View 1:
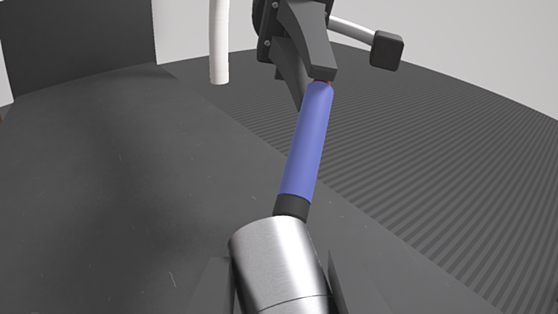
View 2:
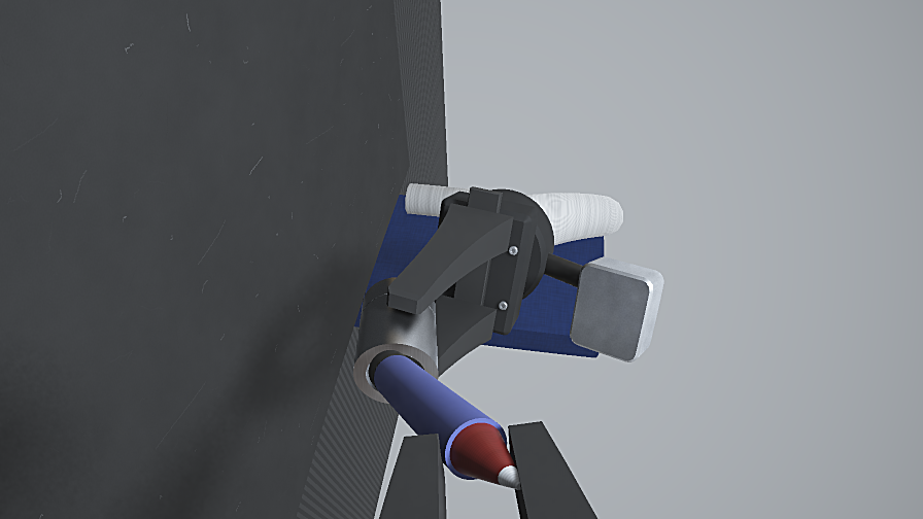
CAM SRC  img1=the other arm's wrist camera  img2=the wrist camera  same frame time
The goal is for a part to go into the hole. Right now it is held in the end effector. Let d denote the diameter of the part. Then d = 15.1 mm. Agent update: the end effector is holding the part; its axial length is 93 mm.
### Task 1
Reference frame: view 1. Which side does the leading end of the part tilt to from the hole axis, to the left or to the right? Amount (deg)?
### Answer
31 degrees left

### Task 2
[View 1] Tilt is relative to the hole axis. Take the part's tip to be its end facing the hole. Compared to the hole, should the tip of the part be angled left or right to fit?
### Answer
Right.

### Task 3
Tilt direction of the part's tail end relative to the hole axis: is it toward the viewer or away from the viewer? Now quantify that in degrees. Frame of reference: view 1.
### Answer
14 degrees toward

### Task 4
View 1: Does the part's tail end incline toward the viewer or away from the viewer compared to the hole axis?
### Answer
Toward

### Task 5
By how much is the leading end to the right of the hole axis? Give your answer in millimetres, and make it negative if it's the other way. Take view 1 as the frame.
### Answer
+10.6

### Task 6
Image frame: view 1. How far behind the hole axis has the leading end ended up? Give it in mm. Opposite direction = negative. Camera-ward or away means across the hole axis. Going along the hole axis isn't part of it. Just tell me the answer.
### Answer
+4.3

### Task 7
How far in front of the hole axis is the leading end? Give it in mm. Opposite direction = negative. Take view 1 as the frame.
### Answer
-4.3
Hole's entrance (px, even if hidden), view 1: (267, 240)
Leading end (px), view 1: (288, 220)
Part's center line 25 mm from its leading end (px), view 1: (301, 169)
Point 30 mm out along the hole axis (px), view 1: (252, 184)
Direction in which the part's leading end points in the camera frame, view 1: [-0.25, 0.85, -0.47]
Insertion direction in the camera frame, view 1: [0.26, 0.67, -0.70]
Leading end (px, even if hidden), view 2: (388, 370)
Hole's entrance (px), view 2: (395, 375)
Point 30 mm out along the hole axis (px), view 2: (393, 437)
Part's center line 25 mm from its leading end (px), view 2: (410, 390)
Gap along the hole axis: 8.8 mm
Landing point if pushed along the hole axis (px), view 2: (389, 353)
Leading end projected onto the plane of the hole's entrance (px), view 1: (294, 237)

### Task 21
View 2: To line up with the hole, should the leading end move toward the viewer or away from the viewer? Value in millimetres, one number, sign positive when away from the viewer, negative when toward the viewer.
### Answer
+11.1

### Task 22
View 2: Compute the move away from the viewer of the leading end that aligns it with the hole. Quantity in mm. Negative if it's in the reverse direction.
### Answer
+11.1
